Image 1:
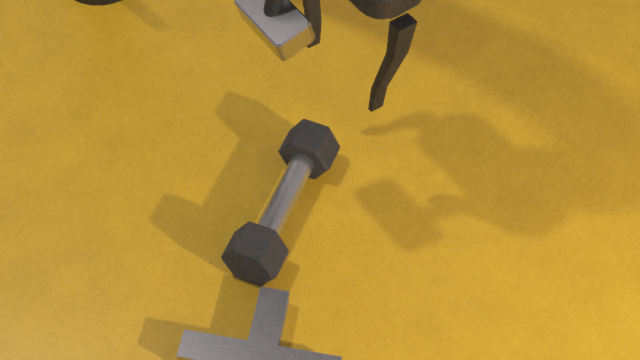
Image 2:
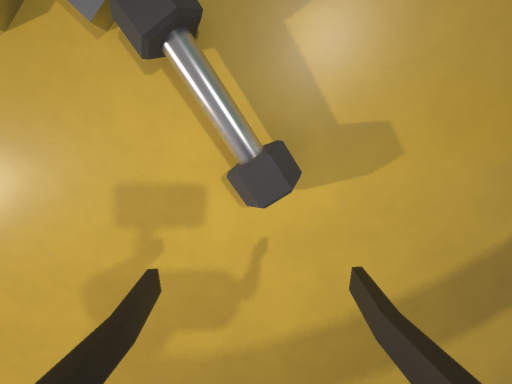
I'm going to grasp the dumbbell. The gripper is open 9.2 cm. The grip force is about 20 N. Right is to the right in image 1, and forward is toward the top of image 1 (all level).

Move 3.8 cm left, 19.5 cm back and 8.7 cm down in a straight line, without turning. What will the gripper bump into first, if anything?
The dumbbell
